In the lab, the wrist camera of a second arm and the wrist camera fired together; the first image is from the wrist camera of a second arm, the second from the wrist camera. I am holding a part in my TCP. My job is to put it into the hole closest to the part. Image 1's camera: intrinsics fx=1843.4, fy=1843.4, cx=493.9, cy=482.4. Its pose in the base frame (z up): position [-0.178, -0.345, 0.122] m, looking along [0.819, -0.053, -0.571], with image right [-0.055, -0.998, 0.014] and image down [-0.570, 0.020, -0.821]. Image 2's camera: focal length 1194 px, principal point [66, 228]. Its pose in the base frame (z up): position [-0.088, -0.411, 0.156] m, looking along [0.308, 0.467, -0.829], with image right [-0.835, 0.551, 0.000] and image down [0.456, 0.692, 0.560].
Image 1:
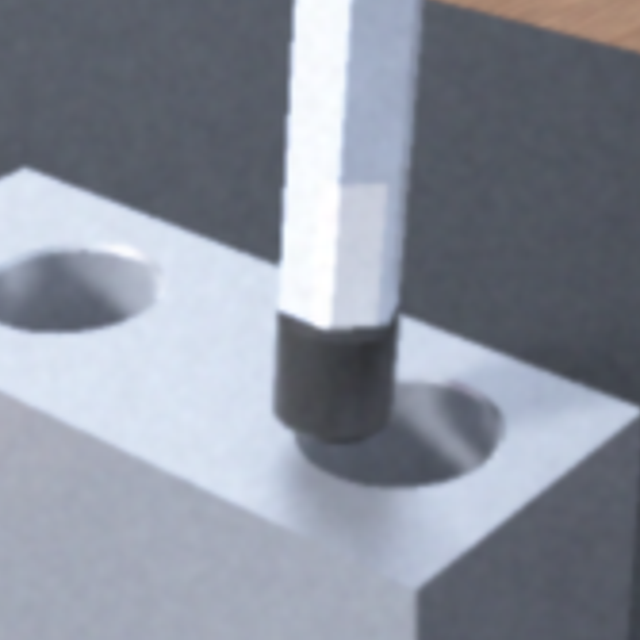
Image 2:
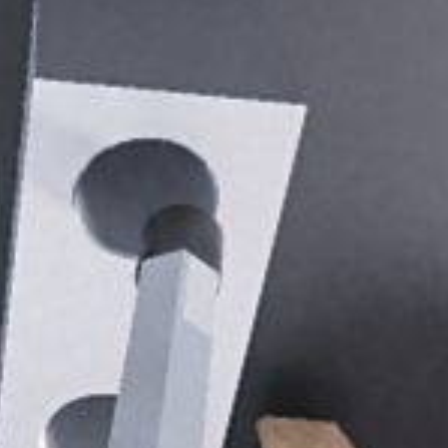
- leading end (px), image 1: [331, 423]
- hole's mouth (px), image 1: [400, 428]
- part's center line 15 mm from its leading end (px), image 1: [344, 240]
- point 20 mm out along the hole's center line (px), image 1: [396, 197]
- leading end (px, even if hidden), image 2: [183, 234]
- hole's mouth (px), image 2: [145, 200]
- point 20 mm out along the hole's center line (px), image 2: [156, 309]
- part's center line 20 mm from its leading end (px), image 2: [168, 344]
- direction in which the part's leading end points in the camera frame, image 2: [0.16, -0.54, 0.82]
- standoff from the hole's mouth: 1.7 mm
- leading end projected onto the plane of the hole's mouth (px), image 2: [182, 226]
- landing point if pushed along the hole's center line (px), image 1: [332, 441]

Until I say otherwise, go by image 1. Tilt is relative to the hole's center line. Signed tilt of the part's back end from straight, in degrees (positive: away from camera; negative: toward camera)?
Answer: +7°

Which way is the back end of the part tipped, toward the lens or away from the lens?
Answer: Away from the lens

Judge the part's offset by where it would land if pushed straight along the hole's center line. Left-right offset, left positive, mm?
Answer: 5.4 mm

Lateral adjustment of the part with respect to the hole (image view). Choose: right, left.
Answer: Right

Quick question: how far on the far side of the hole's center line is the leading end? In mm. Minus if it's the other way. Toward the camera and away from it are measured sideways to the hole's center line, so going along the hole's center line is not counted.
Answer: -1.6

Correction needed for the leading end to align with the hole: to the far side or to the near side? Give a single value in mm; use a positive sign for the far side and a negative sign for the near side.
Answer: 1.6

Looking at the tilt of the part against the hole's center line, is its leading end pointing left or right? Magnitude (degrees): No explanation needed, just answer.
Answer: 6 degrees left

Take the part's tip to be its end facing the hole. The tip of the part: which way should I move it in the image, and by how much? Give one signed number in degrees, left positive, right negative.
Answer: -6°

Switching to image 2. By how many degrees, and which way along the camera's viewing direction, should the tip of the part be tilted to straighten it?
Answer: 2° toward the camera

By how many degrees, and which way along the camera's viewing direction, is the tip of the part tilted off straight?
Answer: 2° away from the camera
